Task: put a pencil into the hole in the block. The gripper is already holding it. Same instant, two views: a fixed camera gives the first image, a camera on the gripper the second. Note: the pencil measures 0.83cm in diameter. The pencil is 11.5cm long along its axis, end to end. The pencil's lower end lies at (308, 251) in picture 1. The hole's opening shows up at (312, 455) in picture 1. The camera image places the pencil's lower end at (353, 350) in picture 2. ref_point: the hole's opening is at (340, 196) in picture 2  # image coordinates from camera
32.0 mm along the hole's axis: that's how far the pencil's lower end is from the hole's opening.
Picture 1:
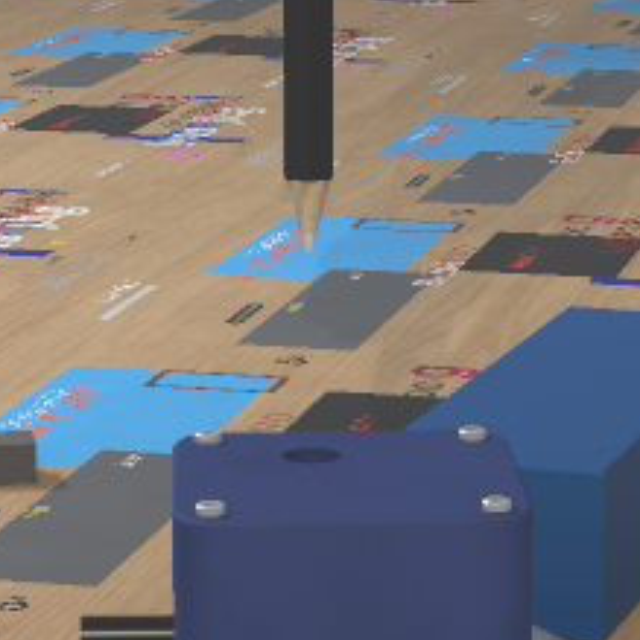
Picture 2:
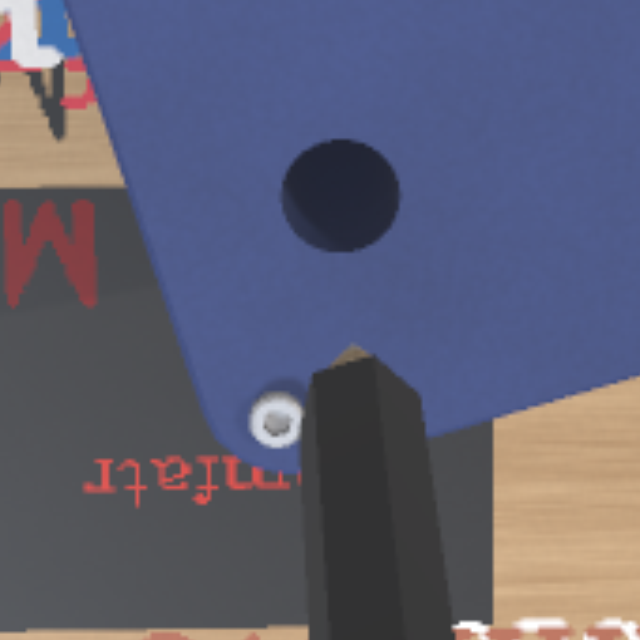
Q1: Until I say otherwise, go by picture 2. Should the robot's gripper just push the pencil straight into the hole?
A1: Yes. It's lined up and straight, so push it straight in.
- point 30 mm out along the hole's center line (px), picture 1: (311, 263)
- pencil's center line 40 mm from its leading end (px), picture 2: (377, 602)
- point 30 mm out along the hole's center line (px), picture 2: (352, 334)
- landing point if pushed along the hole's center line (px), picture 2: (340, 201)
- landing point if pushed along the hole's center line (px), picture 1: (309, 455)
